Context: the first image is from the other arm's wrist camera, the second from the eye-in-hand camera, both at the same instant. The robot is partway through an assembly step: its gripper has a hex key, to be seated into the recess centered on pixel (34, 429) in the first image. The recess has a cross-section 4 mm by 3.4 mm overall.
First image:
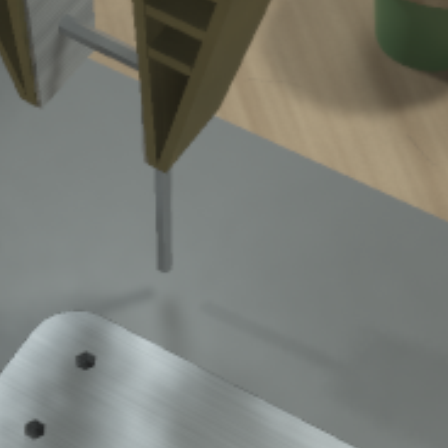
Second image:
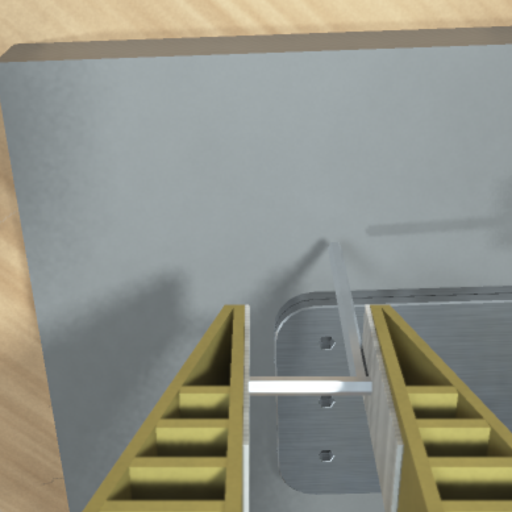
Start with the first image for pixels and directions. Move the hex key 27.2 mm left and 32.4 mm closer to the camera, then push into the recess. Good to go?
Not yet. Twist the hex key 2° counterclockwise, as seen from its tail end. Then make that move, and guide it straight in.
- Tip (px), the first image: (165, 267)
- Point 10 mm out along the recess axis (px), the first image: (29, 402)
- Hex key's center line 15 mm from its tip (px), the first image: (163, 220)
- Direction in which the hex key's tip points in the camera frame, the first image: [0.05, 0.46, 0.88]
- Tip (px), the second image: (334, 247)
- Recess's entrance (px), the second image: (326, 401)
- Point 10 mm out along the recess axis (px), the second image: (329, 426)
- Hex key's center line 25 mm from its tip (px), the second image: (345, 301)
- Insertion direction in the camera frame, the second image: [0.00, -0.45, 0.89]
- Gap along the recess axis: 0.2 mm
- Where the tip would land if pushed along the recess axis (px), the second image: (334, 247)
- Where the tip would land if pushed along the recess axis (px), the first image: (165, 267)

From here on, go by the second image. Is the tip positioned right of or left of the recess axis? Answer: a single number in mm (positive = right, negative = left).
7.4

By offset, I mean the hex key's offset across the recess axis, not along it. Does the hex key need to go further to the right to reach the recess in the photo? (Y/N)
N

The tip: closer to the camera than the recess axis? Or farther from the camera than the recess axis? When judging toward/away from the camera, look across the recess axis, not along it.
Closer

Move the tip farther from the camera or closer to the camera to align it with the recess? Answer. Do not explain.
Farther
